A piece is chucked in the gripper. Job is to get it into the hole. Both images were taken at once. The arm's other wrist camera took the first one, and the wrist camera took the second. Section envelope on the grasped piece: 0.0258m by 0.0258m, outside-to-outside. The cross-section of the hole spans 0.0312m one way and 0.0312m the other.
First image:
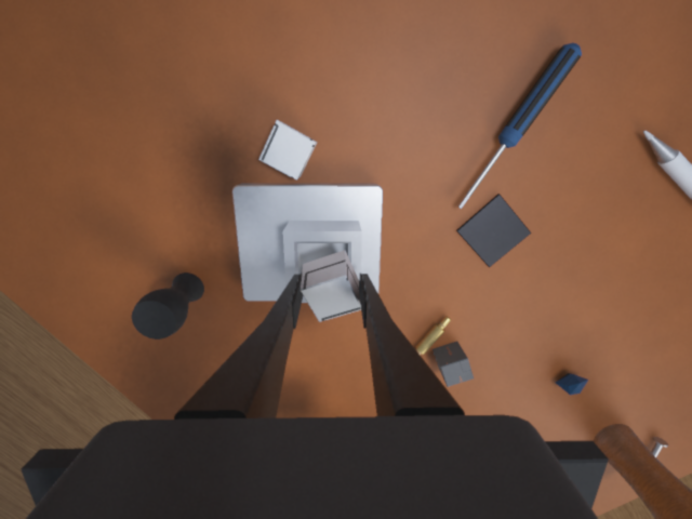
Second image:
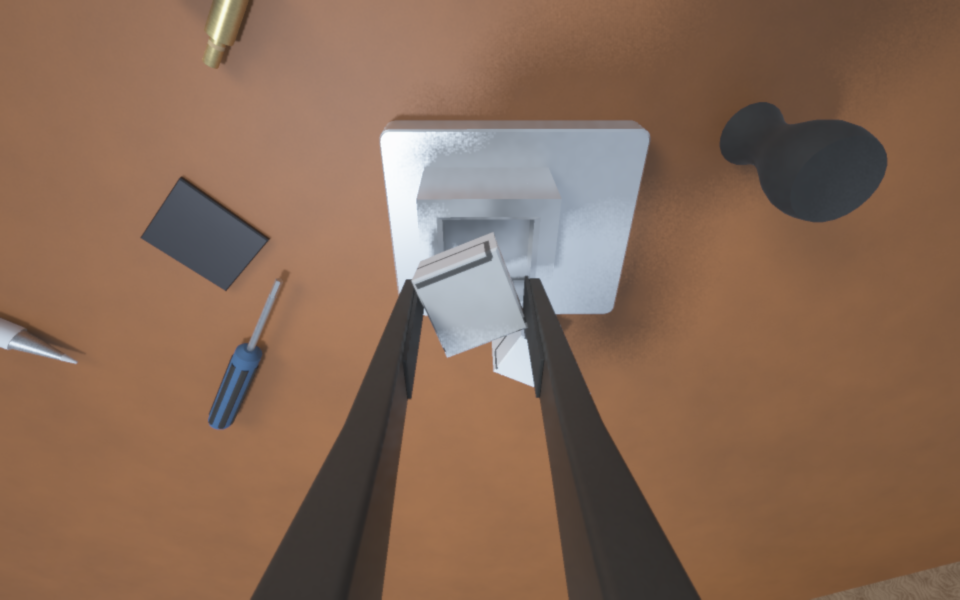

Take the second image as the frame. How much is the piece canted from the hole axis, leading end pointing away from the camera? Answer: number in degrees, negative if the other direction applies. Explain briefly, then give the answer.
If it were straight, the piece would be seen about 33° from end-on
It's seen about 17° from end-on
Its back end leans 33 - 17 = 16° nearer to the camera, so its leading end points further from the camera
Answer: 16
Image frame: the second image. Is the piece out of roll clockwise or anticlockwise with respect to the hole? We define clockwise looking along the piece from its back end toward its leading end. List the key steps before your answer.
Across its leading end, its midline runs from (437, 294) to (505, 268)
Matched to the hole, that would run from (434, 281) to (507, 281)
So it's rolled about 22° anticlockwise
Answer: anticlockwise
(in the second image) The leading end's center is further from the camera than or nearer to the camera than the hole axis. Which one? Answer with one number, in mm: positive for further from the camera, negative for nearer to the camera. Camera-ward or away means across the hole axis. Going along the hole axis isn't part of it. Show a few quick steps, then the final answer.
The second image: leading end at (471, 281), hole at (487, 262)
The first image: leading end at (332, 273), hole at (323, 268)
Let g be the gap along the axis, d the offset away from the second image's camera, and s the offset to the right in the second image
s ≈ -6.0 mm
In the second image it looks 6.1 mm out along the axis: 0.51 g + 0.86 d + 0.03 s = 6.1
In the first image it looks 2.1 mm out along the axis: 0.35 g - 0.92 d + 0.15 s = 2.1
Solving: g = 10.9 mm, d = 0.9 mm
Answer: 0.9
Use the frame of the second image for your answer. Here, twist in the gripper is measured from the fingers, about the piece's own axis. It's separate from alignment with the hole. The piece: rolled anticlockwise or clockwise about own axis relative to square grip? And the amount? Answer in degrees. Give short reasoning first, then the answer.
Across its leading end, its midline runs from (437, 294) to (505, 268)
Square in the fingers, that would run from (434, 281) to (507, 281)
So it's rolled about 22° anticlockwise
Answer: anticlockwise, 22 degrees
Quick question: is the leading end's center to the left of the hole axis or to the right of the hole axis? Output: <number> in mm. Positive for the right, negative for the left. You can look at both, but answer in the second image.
-6.0
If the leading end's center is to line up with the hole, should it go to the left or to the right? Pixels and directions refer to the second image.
right
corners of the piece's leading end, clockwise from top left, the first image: (304, 263), (344, 250), (359, 282), (321, 293)
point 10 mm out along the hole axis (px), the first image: (322, 274)
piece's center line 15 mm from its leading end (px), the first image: (332, 289)
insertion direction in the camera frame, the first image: [-0.02, -0.32, 0.95]
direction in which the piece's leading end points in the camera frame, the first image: [-0.02, -0.58, 0.82]
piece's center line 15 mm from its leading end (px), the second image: (471, 295)
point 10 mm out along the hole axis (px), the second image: (488, 277)
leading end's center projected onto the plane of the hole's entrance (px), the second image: (471, 264)
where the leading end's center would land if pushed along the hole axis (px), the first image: (332, 266)
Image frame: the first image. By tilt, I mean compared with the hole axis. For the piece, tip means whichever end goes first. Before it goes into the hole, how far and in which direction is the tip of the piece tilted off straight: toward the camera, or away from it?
16° toward the camera
